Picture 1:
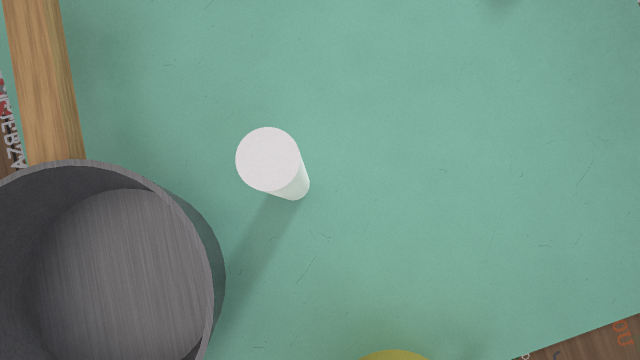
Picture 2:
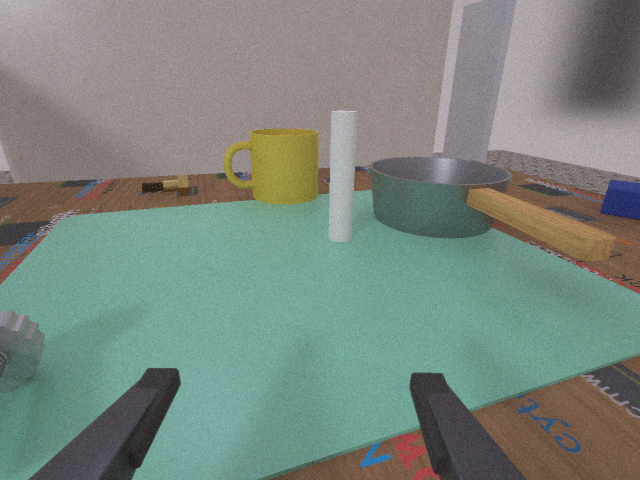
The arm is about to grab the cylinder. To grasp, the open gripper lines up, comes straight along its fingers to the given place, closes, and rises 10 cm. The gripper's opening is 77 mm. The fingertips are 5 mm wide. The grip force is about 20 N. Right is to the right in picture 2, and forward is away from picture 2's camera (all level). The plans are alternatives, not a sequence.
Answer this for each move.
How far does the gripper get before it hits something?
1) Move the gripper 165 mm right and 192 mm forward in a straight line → About 177 mm
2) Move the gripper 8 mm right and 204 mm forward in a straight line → All the way
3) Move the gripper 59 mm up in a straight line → All the way
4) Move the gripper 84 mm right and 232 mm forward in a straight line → About 232 mm
